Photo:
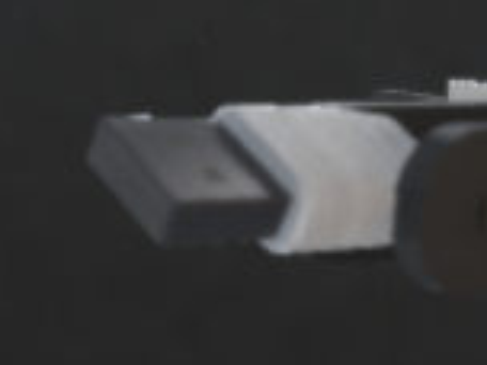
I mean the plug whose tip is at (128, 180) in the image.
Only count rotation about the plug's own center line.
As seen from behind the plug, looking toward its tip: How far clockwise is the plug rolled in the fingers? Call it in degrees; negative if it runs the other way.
-27

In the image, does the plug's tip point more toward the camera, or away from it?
toward
